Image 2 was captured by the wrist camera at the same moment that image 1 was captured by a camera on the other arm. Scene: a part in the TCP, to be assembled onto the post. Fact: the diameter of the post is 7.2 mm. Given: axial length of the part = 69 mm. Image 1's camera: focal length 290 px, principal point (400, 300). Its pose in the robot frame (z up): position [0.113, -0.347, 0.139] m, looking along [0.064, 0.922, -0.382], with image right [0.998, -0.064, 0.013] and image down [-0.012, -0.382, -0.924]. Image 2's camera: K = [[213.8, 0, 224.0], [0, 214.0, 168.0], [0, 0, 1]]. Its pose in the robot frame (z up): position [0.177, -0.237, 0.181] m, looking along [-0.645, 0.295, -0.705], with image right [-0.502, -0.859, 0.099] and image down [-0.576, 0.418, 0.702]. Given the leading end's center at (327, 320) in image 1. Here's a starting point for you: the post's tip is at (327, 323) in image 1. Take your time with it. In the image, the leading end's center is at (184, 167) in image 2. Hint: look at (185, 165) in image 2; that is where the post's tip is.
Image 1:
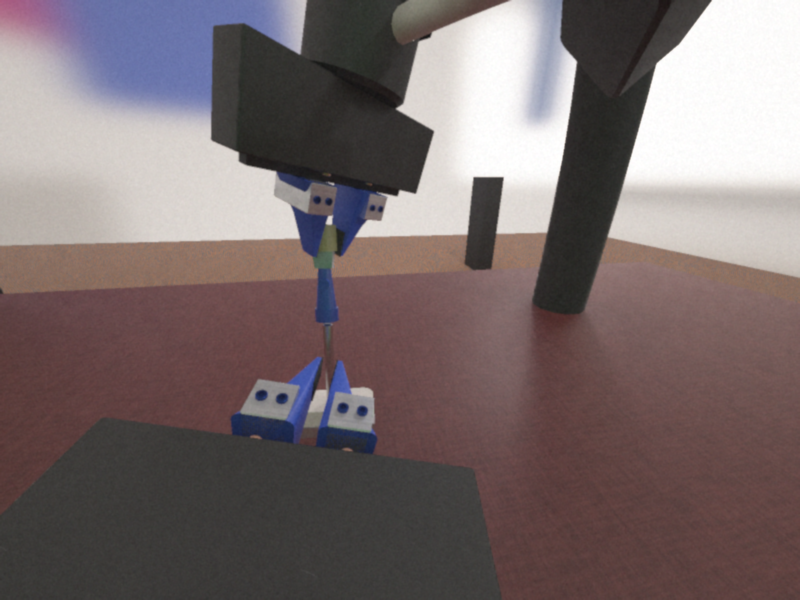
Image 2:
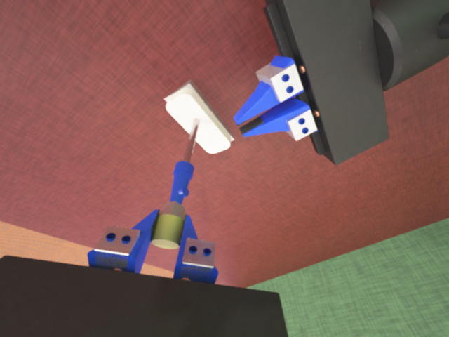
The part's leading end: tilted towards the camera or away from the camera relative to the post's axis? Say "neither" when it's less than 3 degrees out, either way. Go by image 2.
neither
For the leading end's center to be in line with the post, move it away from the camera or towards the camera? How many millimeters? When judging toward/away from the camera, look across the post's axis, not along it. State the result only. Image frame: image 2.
0.0 mm
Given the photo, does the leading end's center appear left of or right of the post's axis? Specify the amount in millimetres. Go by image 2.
0.0 mm
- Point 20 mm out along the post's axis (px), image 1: (326, 296)
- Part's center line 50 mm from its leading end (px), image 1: (323, 252)
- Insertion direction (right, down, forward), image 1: [0.01, 0.98, 0.17]
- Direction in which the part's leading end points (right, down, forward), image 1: [0.01, 0.98, 0.17]
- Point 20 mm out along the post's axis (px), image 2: (180, 183)
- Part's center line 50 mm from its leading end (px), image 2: (171, 218)
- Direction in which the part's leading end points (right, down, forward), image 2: [0.08, -0.78, 0.62]
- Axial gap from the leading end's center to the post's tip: 2.1 mm
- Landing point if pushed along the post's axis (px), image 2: (185, 165)
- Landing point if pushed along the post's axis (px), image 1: (327, 323)
